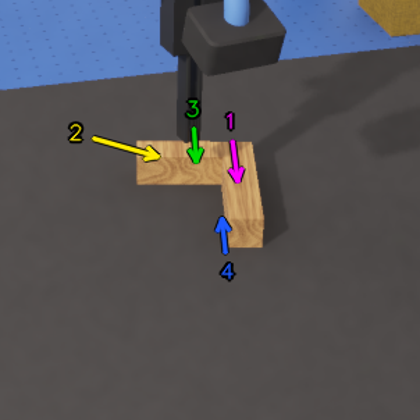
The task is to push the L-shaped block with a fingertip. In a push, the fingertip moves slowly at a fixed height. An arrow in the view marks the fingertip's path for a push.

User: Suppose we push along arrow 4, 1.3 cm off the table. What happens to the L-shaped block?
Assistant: It slides along with almost no turn.
